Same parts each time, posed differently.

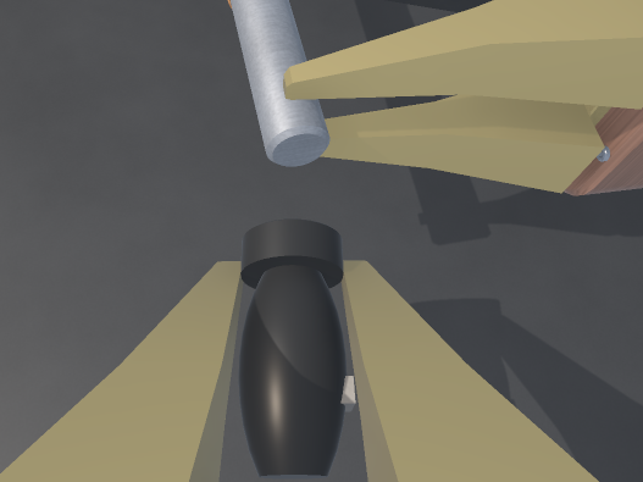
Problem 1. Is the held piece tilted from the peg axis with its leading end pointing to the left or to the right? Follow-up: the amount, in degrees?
12° right

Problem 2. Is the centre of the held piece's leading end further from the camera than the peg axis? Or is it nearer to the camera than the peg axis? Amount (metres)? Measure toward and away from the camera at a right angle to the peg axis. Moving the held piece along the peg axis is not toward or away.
0.003 m further

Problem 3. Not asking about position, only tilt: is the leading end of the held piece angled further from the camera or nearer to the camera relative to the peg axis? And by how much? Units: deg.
2° further

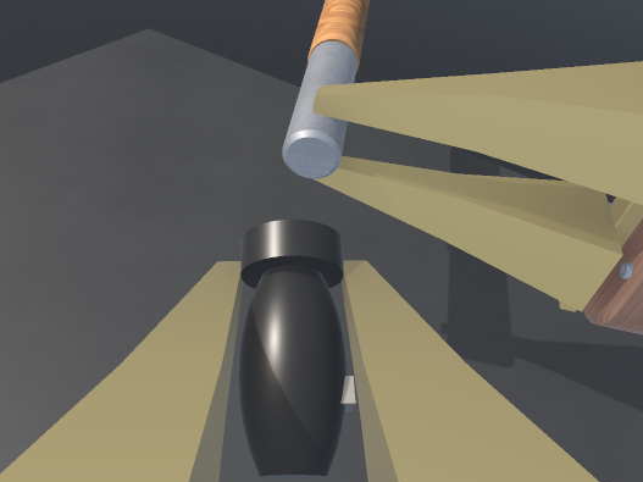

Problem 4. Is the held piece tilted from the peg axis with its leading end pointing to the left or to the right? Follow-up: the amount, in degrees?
12° left

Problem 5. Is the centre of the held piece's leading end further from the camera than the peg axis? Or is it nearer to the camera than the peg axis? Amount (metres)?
0.002 m further

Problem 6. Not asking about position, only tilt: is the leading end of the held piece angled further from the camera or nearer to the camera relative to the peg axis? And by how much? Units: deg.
18° nearer

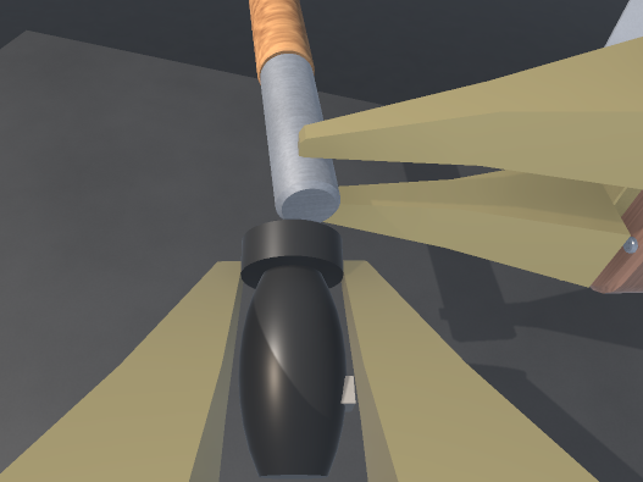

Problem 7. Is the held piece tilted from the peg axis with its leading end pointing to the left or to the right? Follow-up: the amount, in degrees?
7° right

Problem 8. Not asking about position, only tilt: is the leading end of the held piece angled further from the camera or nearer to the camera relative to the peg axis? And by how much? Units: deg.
12° nearer
